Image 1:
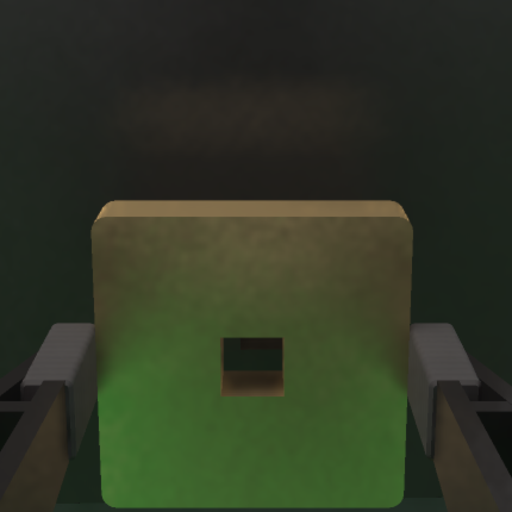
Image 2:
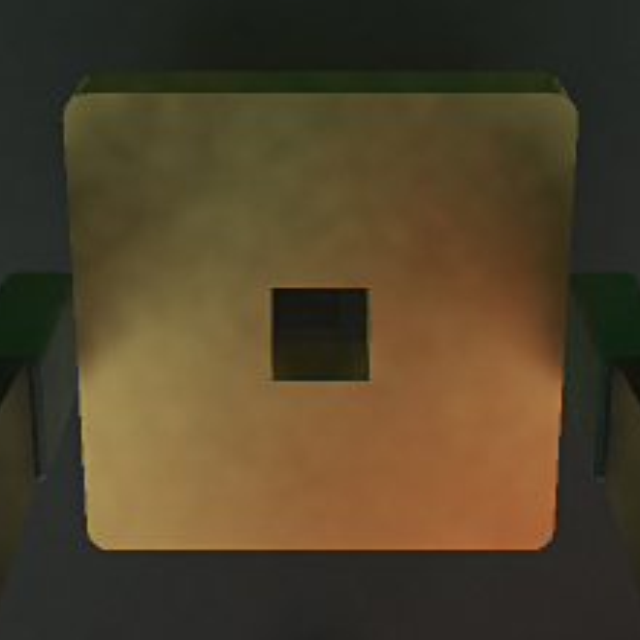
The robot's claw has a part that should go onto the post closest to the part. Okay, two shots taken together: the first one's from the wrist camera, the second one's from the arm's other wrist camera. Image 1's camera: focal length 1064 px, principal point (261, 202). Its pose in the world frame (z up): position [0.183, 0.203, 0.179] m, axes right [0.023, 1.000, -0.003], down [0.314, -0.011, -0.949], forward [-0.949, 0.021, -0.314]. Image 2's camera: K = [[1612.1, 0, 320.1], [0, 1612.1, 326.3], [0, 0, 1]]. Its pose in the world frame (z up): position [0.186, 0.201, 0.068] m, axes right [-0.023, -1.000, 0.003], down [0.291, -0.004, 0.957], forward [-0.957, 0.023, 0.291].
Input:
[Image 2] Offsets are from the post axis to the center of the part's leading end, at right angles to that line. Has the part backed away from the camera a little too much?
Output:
No

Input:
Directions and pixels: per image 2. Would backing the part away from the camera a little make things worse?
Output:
No

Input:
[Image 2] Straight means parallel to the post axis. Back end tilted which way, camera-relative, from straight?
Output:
Away from the camera.

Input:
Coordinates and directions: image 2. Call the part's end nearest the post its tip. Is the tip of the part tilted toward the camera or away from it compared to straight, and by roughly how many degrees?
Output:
Toward the camera, 4°

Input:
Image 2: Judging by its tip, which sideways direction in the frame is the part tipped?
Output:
Left

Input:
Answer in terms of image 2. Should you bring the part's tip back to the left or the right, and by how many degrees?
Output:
The right, 2°

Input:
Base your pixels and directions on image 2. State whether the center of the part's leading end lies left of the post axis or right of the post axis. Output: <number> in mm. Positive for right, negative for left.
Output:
1.8

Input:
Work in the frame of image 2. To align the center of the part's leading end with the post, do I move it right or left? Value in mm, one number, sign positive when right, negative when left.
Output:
-1.8
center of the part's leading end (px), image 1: (252, 342)
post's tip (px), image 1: (264, 327)
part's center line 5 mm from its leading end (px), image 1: (252, 355)
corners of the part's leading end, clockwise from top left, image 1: (100, 200), (404, 200), (395, 476), (111, 476)
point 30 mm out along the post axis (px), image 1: (270, 428)
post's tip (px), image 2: (302, 291)
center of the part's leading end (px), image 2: (320, 298)
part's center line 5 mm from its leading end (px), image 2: (320, 317)
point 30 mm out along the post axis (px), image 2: (290, 392)
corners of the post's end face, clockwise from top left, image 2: (264, 254), (341, 254), (341, 327), (265, 327)
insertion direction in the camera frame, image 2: [0.02, -0.29, 0.96]
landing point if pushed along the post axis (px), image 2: (321, 286)
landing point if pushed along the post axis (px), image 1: (252, 330)

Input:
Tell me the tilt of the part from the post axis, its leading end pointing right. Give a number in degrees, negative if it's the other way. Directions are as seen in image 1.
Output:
1
